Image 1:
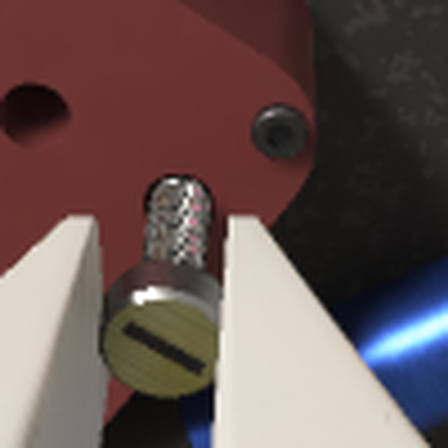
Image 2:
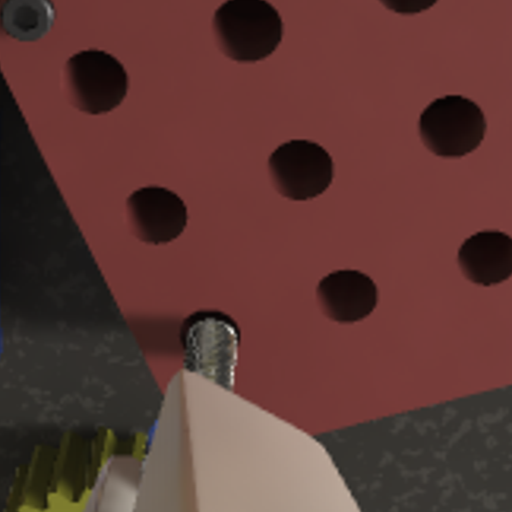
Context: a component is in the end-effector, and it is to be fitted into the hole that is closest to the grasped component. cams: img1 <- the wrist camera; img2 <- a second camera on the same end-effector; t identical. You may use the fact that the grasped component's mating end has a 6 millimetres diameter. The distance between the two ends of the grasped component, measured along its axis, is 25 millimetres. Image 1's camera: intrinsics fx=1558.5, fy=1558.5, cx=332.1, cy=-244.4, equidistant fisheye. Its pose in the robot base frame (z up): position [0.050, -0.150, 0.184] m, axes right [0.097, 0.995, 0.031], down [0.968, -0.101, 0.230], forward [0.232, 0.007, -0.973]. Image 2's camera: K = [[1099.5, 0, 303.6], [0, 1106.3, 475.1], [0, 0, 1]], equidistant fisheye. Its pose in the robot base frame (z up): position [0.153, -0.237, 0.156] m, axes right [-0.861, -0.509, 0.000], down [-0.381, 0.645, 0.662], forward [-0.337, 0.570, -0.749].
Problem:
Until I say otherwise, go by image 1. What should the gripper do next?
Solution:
It's lined up and straight, so guide it straight in.
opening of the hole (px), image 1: (179,205)
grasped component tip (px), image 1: (181,202)
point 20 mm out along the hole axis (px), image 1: (166,317)
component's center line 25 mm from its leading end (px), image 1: (164,345)
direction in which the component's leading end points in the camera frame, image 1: [-0.03, -0.23, 0.97]
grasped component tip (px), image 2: (212,339)
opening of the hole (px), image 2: (209,335)
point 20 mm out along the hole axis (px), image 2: (196,444)
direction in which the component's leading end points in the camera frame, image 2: [0.00, -0.66, 0.75]
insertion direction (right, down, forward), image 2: [0.00, -0.66, 0.75]
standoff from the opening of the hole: 0 mm
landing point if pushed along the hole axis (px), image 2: (212,338)
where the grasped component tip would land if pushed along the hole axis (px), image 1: (181,201)
